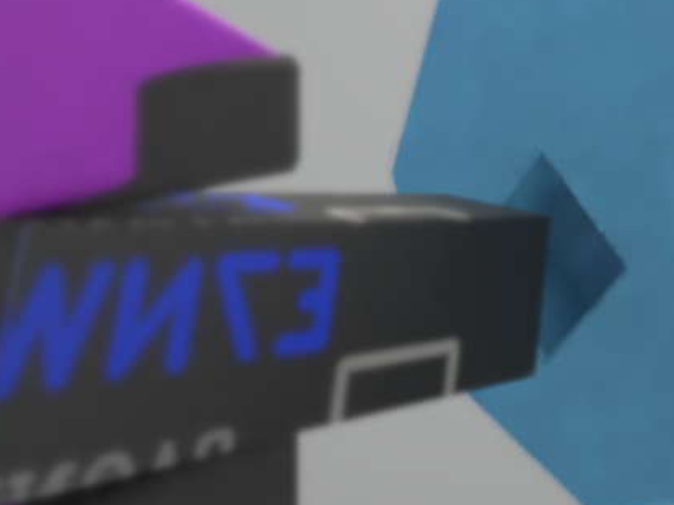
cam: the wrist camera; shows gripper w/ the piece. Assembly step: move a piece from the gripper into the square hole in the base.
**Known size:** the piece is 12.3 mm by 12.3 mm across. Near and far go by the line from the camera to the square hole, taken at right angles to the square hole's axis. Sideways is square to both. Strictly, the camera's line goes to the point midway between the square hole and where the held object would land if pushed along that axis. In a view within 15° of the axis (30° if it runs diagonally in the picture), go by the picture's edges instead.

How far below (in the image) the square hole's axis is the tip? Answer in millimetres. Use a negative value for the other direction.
0.8

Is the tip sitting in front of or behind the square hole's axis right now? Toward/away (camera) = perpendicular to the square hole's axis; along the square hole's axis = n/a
In front

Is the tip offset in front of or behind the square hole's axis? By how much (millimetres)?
In front, 0.8 mm

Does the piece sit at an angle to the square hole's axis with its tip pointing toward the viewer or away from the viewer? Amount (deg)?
Away, 5°

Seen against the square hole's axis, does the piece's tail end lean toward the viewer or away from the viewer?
Toward

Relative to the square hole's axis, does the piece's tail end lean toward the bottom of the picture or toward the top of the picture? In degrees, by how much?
Up, 6°

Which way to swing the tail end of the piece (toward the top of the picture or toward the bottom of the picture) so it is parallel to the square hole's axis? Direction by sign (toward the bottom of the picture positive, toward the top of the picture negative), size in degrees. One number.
6

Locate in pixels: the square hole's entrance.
(541, 254)

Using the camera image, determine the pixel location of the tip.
(486, 278)

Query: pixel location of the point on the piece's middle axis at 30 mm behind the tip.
(155, 311)

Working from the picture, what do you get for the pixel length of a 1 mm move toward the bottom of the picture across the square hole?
11.4

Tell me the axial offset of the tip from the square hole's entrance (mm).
8.4 mm

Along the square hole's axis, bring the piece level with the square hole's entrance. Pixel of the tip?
(549, 261)

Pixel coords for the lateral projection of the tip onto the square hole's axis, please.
(477, 270)

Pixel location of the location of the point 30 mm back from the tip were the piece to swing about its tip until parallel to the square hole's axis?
(137, 371)
